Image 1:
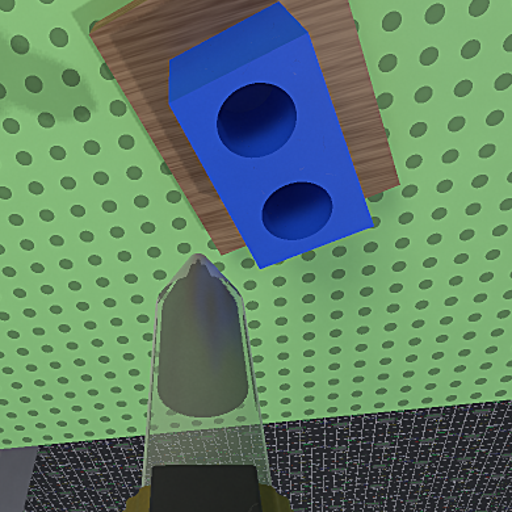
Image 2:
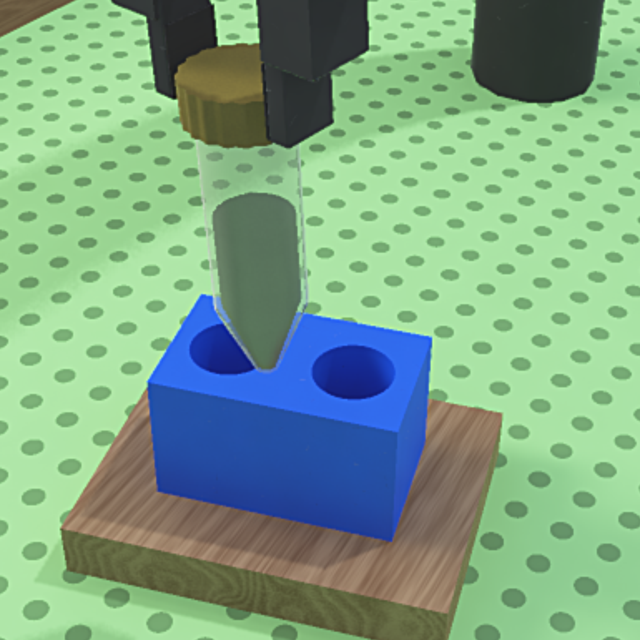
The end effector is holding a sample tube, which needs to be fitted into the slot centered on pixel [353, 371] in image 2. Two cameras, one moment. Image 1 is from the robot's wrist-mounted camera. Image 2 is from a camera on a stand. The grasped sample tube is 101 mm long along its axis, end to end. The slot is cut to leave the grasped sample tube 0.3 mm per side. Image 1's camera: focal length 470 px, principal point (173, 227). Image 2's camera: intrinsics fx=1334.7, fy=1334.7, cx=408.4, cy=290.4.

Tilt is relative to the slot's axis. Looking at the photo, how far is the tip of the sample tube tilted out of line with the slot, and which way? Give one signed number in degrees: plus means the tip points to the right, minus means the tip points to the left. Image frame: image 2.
3°

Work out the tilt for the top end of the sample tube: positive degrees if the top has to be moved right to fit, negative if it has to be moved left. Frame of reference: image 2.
+3°

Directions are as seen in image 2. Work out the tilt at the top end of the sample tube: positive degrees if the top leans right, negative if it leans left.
-3°

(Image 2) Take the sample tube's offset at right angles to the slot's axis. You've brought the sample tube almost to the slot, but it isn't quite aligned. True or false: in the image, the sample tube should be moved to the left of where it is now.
False

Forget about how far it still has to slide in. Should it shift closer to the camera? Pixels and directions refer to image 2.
No

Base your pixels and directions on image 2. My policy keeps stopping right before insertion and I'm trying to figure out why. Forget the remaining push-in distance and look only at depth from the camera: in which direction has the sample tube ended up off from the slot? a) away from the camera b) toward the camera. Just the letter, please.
b

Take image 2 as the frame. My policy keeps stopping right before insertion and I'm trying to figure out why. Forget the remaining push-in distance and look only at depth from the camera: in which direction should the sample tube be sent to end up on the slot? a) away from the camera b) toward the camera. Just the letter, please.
a
